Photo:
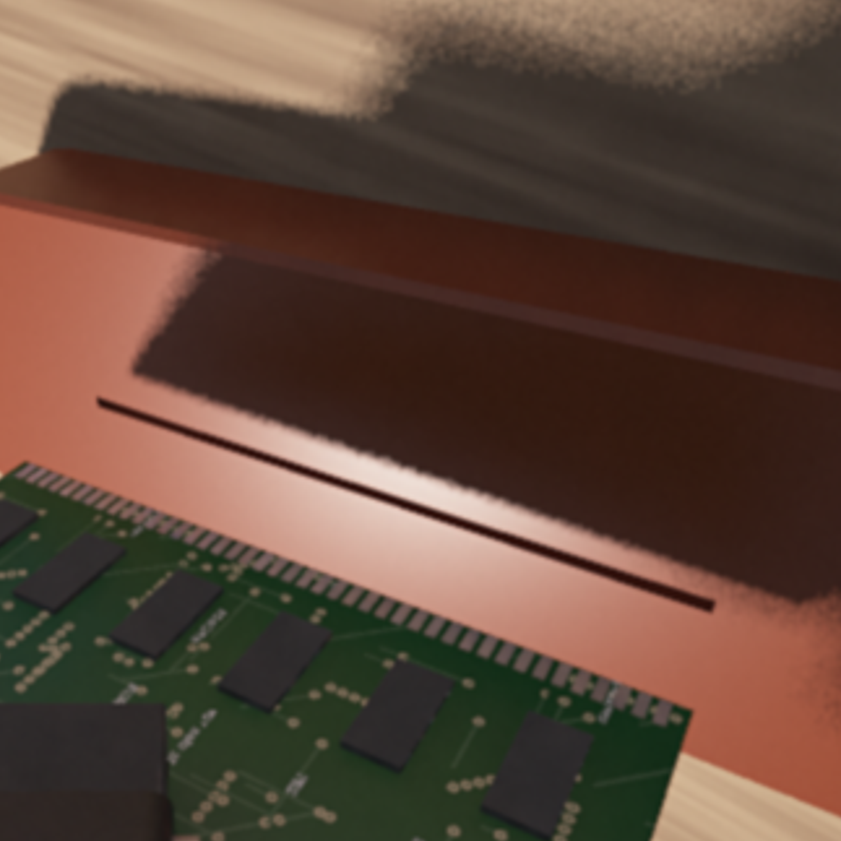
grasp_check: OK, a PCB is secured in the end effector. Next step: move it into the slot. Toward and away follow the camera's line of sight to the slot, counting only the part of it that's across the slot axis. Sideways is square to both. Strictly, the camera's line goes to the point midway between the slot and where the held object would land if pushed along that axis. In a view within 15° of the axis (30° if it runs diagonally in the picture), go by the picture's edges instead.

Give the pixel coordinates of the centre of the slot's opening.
[354, 487]
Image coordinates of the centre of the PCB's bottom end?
[303, 568]
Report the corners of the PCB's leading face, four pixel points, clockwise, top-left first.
[37, 464], [672, 700], [668, 711], [38, 473]
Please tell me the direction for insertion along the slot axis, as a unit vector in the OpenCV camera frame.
[0.57, -0.50, 0.65]
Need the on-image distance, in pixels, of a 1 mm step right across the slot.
7.6
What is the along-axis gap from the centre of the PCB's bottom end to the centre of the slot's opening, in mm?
16
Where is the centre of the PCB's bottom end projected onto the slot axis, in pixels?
[289, 551]
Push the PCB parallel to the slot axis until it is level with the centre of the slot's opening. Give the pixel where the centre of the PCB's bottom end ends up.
[366, 503]
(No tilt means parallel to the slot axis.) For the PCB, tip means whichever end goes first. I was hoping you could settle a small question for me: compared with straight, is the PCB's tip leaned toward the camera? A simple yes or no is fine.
No
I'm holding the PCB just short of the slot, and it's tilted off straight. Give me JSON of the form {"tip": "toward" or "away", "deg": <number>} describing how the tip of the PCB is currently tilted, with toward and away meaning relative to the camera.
{"tip": "away", "deg": 1.7}
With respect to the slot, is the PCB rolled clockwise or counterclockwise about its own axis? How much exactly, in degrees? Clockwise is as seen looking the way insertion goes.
0.9 degrees clockwise
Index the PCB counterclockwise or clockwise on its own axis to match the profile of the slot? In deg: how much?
0.9 degrees counterclockwise
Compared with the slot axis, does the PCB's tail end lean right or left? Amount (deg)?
1.4 degrees right
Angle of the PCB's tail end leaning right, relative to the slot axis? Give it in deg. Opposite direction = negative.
1.4
